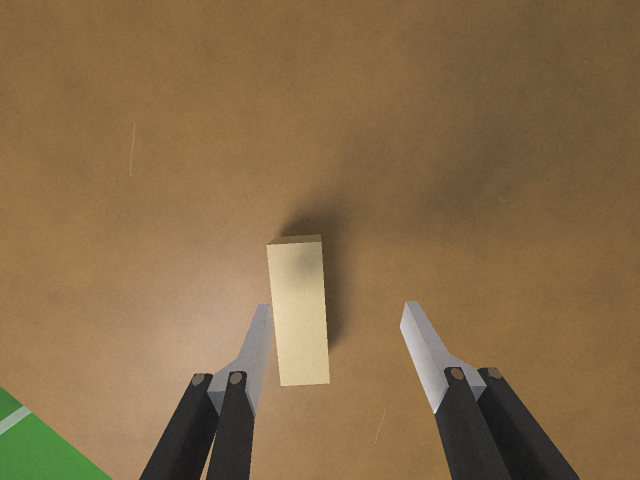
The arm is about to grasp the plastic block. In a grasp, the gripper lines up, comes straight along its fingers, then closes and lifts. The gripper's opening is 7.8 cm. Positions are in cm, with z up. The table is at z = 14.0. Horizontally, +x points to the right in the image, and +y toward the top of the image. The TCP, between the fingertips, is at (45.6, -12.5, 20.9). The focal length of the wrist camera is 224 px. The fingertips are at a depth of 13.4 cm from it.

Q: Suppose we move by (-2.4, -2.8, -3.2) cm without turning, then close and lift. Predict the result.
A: It's held firmly, and lifts cleanly.

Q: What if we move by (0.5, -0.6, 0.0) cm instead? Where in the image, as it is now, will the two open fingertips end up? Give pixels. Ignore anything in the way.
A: (281, 326) and (410, 324)

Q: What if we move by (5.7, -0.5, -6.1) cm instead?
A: (351, 286) and (441, 284)

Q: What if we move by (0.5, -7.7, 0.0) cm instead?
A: (283, 425) and (402, 423)
